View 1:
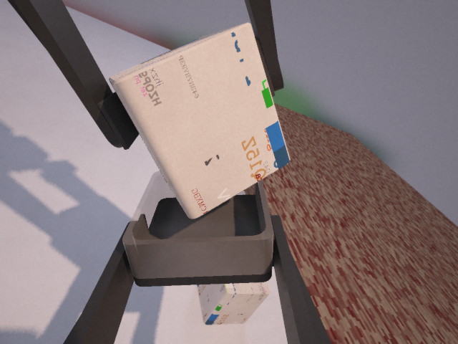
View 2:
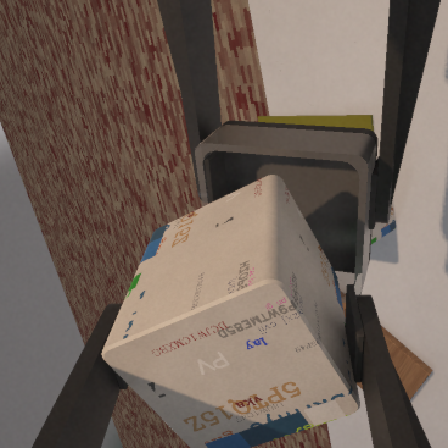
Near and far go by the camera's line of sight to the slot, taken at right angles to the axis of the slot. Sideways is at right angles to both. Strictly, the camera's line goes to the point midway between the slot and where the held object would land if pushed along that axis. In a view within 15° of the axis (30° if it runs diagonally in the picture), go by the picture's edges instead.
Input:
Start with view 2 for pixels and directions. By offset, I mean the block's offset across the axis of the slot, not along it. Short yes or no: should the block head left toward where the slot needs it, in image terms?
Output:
No
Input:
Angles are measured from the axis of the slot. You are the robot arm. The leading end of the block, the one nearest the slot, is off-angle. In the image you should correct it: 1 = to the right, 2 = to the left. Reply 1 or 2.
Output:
1
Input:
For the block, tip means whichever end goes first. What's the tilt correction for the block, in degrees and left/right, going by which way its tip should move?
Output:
15° right
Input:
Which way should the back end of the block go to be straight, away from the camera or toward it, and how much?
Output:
Away from the camera, 9 degrees.
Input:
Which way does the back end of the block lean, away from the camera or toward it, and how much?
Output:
Toward the camera, 9 degrees.
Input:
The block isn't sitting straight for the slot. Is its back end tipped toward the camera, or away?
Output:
Toward
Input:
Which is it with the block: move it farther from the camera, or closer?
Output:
Move it closer to the camera, 12.7 mm.
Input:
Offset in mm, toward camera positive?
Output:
-12.7 mm
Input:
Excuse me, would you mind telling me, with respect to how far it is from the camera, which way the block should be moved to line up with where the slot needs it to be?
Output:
Nearer the camera
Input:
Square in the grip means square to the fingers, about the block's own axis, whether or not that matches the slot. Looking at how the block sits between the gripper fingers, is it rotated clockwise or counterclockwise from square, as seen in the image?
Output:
Counterclockwise
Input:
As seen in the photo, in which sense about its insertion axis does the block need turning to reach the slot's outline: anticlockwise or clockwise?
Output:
clockwise
